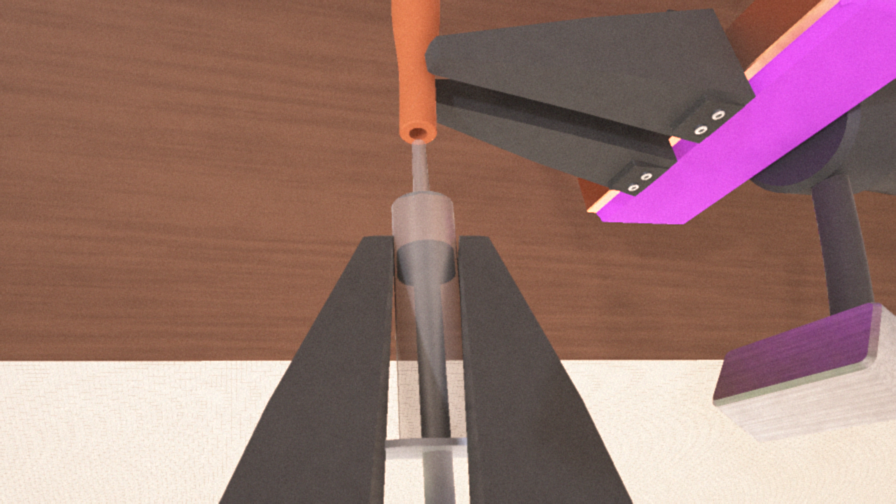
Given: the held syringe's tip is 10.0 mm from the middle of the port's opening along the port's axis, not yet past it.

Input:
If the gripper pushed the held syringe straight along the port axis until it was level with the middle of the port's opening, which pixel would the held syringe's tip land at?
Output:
[418, 114]
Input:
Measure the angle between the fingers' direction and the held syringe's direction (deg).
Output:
20.6
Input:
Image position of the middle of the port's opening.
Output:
[418, 133]
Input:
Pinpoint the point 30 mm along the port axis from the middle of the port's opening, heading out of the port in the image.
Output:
[419, 221]
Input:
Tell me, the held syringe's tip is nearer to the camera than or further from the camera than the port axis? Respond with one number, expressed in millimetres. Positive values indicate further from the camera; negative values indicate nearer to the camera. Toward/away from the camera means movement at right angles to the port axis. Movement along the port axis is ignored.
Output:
-8.3
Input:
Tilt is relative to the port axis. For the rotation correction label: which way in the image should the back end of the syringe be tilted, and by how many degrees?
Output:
Left, 1.9°
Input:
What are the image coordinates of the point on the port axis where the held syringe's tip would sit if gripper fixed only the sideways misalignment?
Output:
[418, 161]
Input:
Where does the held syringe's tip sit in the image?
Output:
[418, 143]
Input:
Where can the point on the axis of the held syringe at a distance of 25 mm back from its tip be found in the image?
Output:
[423, 222]
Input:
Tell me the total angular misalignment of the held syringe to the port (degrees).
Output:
1.9
